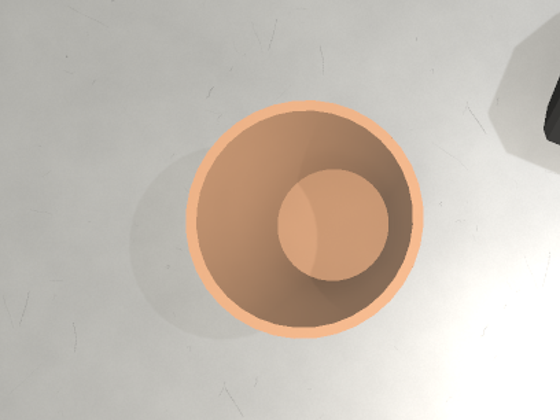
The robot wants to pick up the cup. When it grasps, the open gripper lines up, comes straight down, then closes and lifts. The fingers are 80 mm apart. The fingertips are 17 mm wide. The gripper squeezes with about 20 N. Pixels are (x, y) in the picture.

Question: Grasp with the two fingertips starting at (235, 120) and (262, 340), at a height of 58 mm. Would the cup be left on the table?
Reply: No.
